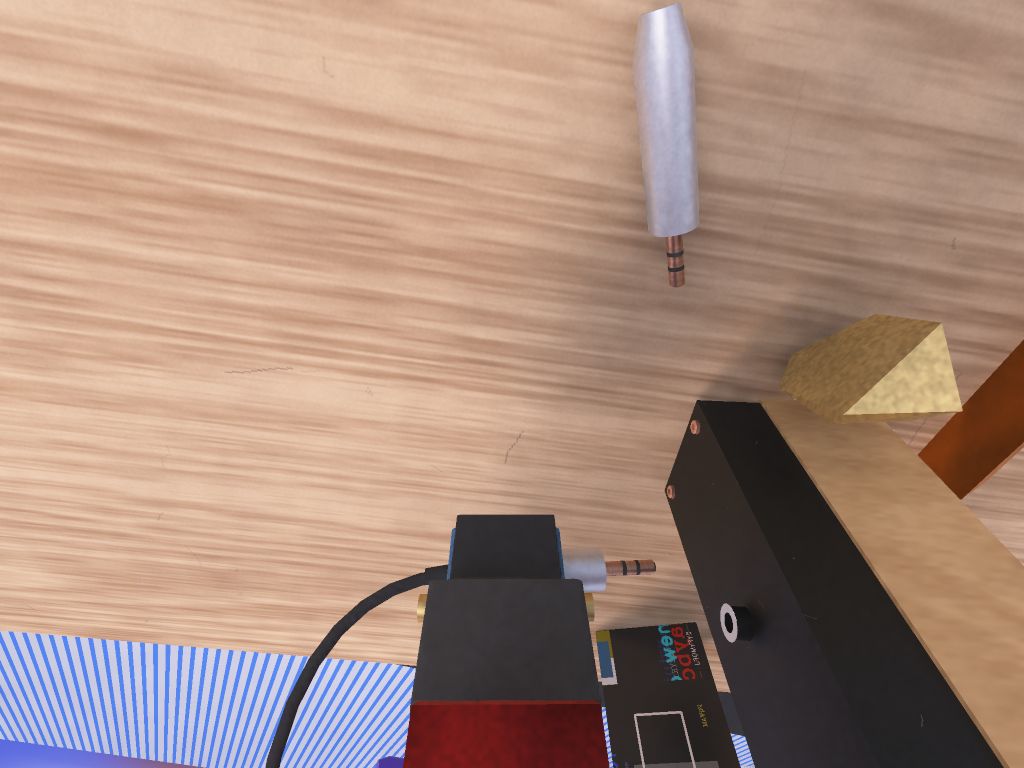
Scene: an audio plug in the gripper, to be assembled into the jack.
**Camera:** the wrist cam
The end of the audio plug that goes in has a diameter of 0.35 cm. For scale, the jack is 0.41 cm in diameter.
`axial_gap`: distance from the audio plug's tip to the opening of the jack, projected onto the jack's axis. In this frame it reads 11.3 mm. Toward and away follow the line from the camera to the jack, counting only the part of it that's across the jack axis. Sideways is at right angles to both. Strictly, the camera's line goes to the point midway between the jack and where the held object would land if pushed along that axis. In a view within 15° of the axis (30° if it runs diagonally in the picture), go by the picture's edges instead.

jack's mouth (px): [728, 622]
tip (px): [654, 566]
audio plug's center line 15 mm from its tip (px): [596, 569]
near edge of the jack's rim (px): [733, 623]
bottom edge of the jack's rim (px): [730, 633]
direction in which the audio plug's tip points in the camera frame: [1.00, -0.01, 0.08]
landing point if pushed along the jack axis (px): [698, 568]
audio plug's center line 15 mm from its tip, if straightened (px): [595, 564]

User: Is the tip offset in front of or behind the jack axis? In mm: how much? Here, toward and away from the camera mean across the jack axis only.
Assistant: 13.3 mm behind

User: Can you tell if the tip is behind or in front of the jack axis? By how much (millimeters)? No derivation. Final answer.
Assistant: 13.3 mm behind
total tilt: 5°
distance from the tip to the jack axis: 17.6 mm
